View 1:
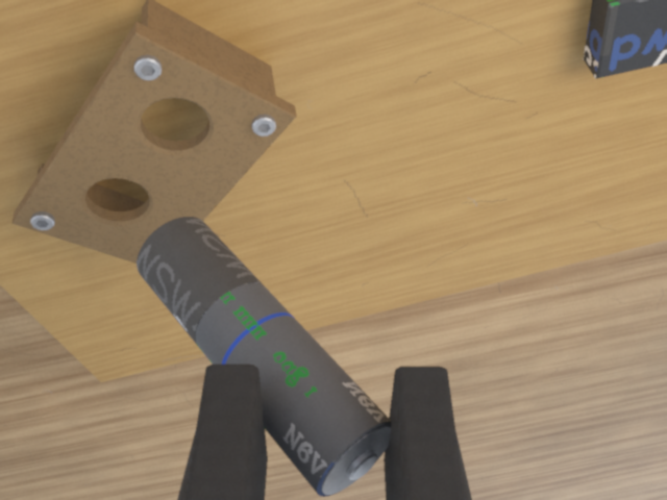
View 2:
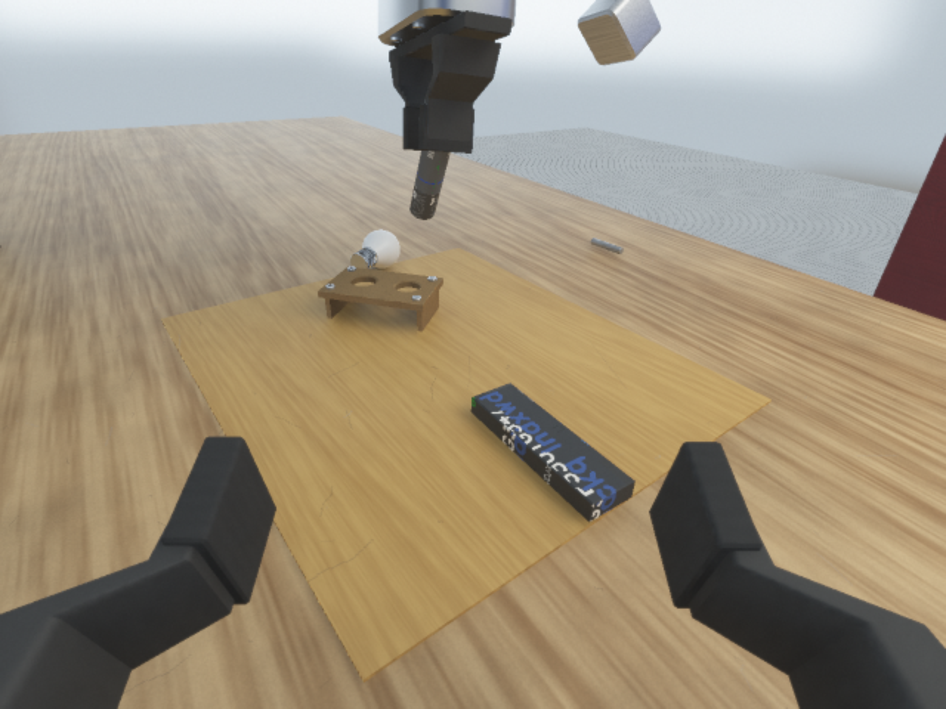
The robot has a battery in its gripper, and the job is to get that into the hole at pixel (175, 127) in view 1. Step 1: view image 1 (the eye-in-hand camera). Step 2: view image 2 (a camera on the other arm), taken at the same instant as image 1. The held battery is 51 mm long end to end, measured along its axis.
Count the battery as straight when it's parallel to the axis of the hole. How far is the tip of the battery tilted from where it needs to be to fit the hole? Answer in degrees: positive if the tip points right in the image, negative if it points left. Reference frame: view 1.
-29.8°
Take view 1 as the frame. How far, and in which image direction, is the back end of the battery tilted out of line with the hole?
29.8° to the right
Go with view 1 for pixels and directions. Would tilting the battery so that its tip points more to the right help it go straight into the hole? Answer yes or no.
yes
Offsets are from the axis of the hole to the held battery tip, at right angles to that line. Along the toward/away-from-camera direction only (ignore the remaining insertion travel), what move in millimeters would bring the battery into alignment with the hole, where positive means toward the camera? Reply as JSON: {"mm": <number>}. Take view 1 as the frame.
{"mm": -10}
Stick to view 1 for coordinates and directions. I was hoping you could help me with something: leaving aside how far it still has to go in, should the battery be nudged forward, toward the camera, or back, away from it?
back
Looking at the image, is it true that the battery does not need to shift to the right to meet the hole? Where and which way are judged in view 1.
No
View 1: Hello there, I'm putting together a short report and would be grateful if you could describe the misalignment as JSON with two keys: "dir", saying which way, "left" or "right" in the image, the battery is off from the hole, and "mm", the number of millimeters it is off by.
{"dir": "left", "mm": 1}
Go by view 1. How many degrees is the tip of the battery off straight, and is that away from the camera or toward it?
6.0°, away from the camera
